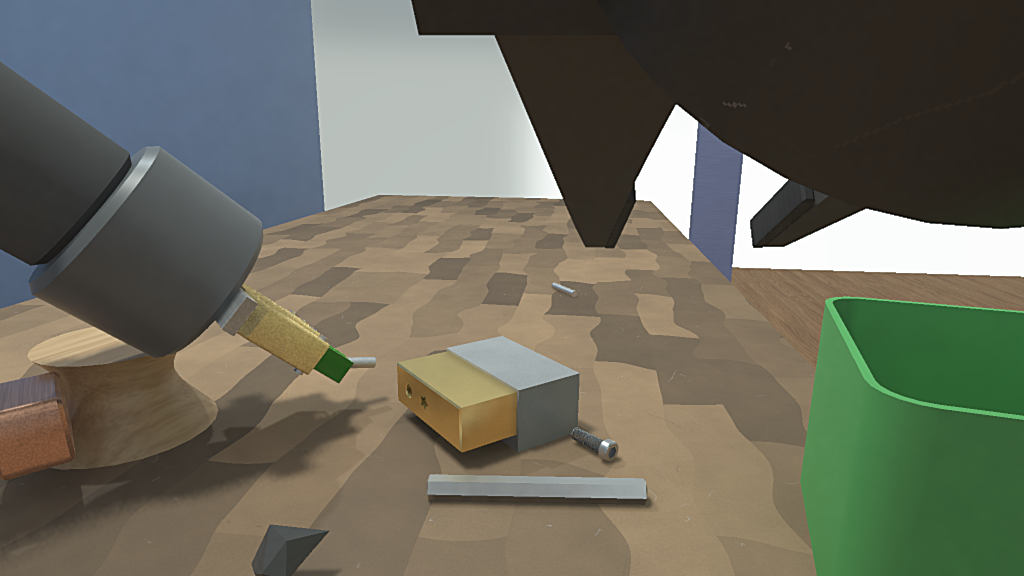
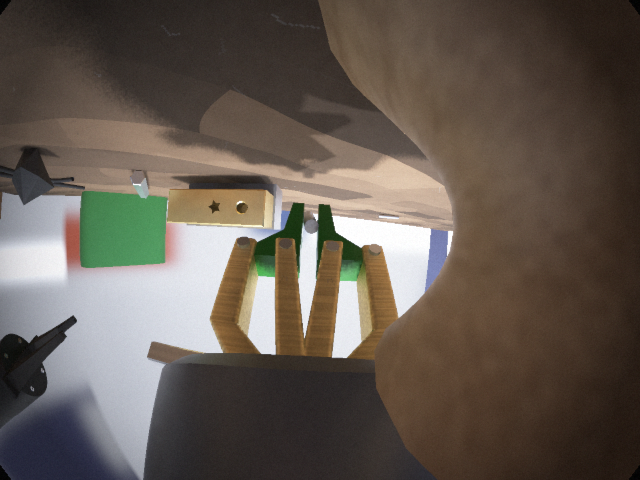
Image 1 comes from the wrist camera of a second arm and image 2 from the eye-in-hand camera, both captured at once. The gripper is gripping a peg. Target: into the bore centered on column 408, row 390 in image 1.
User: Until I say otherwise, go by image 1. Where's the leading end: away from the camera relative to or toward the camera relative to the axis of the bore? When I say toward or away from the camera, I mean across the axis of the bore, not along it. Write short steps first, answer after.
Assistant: Image 1: leading end at [374, 362], bore at [408, 390]
Image 2: leading end at [308, 216], bore at [241, 207]
Let g be the gap along the axis, d the offset away from image 1's camera, and s the offset downward in image 1
s ≈ -17.6 mm
In image 1 it looks 14.1 mm out along the axis: 0.92 g + 0.39 d + 0.01 s = 14.1
In image 2 it looks -34.3 mm out along the axis: 0.29 g - 0.76 d + 0.58 s = -34.3
Solving: g = 1.8 mm, d = 32.4 mm
Answer: Away
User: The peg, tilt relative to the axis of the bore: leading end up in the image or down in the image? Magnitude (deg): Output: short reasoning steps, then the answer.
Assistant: Leading end at [374, 362]
10 mm back along its center line: [355, 362]
If it were straight, that would be at [355, 366]
The difference has a component of 3.5 px up in the image
At about 1.95 px/mm, that's 3.5 / 1.95 = 1.8 mm
Its tail end leans asin(1.8 / 10) = 10° that way, so its leading end points down in the image
Answer: Down, 10°
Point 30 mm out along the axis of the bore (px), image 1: [347, 405]
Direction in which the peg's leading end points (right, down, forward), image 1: [0.84, 0.04, 0.55]
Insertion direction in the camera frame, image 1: [0.82, -0.13, 0.56]
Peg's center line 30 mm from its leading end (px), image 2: [311, 225]
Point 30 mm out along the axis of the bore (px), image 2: [222, 202]
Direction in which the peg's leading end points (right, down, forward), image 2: [-0.09, -0.22, 0.97]
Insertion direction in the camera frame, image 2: [-0.04, -0.05, 1.00]
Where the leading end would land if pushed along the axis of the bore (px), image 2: [308, 216]
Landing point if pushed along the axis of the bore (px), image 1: [377, 361]
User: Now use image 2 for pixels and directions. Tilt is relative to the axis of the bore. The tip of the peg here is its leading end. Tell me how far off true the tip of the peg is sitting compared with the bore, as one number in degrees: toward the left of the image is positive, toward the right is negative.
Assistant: 3°
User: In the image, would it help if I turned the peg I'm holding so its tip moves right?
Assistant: Yes
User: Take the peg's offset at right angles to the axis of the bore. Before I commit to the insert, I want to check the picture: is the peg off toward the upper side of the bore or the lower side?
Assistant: It's off toward the lower side in the picture.
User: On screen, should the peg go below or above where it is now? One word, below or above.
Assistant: above
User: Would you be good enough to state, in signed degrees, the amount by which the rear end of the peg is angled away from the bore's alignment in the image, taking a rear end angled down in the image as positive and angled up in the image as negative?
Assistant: +10°
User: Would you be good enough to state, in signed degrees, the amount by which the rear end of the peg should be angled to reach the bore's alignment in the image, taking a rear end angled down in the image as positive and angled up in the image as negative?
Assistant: -10°
